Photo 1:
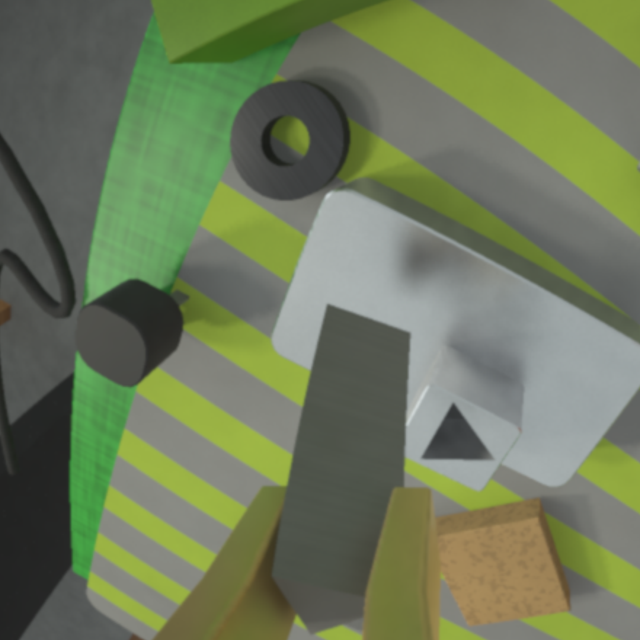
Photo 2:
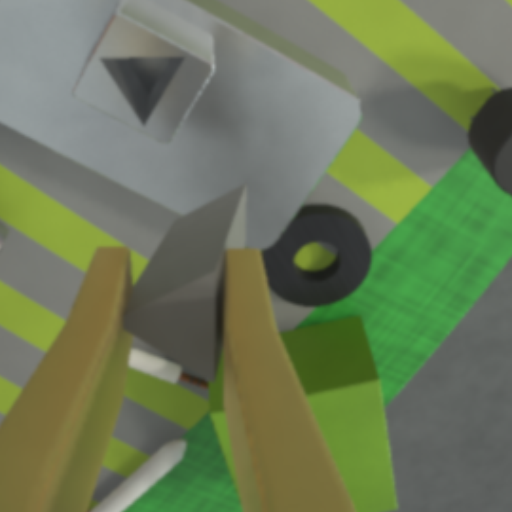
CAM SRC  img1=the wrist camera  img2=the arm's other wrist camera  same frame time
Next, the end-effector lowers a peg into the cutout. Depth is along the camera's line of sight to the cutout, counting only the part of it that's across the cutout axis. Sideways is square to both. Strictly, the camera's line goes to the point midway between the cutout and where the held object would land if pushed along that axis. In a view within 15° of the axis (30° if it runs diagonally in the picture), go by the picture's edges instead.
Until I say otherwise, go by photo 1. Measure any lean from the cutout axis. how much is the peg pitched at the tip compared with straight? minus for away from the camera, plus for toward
+10°
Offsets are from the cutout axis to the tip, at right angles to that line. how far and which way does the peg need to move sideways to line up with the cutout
34.2 mm right
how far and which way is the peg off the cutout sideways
34.2 mm left
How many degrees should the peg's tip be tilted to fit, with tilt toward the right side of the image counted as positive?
13°
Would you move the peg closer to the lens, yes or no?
No
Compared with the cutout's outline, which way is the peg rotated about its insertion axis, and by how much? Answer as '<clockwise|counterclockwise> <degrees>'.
counterclockwise 30
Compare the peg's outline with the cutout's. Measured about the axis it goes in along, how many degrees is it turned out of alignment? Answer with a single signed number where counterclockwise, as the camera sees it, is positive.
+30 degrees
